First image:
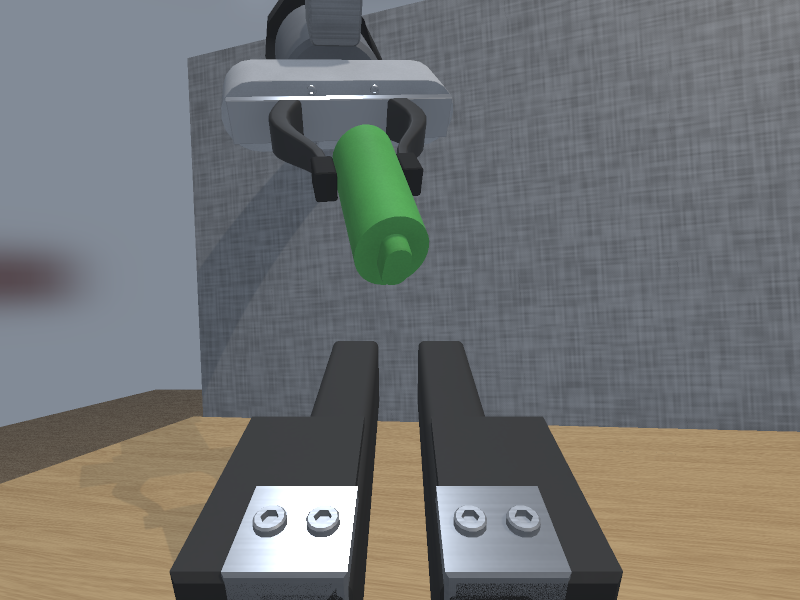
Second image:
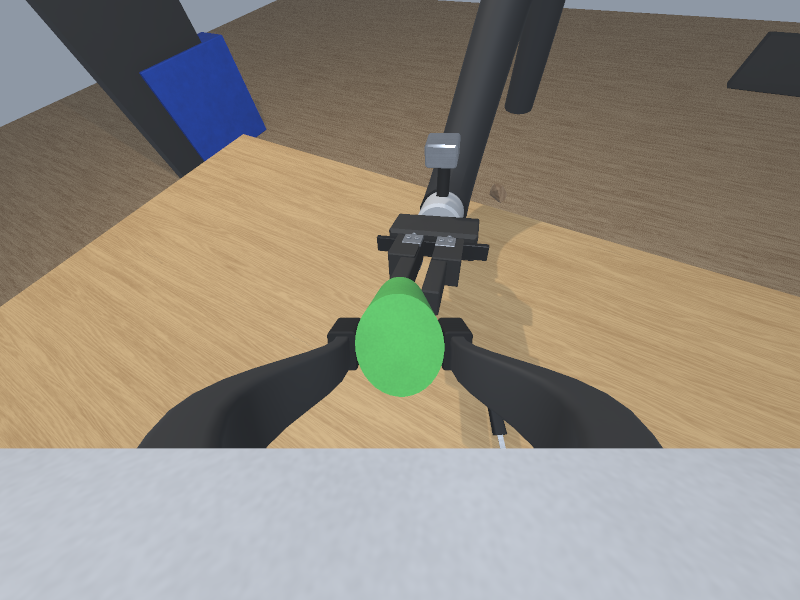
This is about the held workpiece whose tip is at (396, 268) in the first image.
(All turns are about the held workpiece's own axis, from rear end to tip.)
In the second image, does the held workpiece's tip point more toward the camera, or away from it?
Away
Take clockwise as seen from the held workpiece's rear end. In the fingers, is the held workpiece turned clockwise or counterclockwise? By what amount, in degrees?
Counterclockwise, 6°
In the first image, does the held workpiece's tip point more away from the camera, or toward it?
Toward
